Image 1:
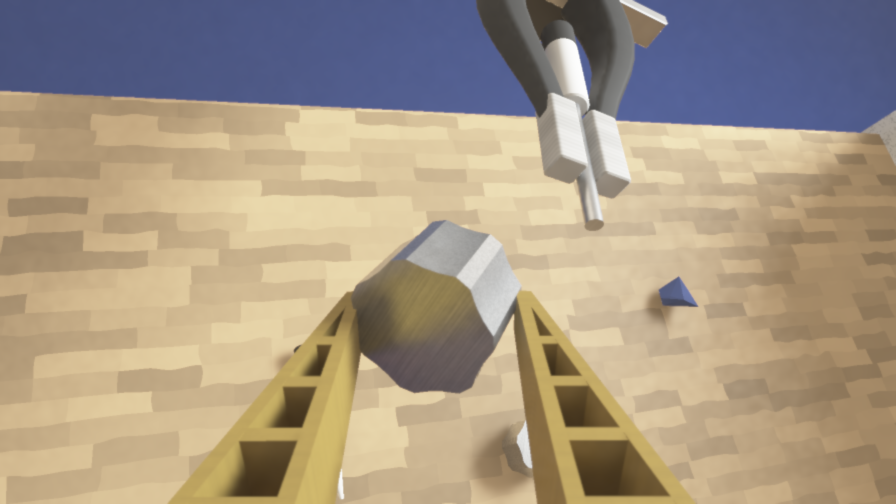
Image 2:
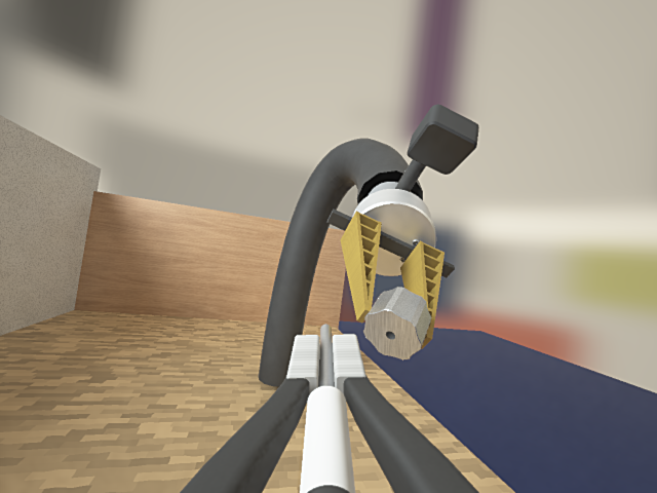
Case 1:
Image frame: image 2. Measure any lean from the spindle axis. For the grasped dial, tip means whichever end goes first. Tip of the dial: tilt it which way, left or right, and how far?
34° to the right
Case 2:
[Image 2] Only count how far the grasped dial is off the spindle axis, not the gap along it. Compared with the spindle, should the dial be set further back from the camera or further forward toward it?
Further forward
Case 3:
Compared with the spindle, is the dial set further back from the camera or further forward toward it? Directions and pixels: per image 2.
Further back
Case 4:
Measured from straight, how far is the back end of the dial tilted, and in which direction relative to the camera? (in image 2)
8°, toward the camera
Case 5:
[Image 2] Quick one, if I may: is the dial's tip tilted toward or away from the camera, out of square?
Away
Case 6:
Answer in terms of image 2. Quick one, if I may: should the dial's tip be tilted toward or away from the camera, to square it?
Toward
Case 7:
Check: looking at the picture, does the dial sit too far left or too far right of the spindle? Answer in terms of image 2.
Too far right
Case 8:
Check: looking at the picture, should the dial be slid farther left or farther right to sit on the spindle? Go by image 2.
Farther left
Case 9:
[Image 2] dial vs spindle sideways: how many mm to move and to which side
30 mm, left
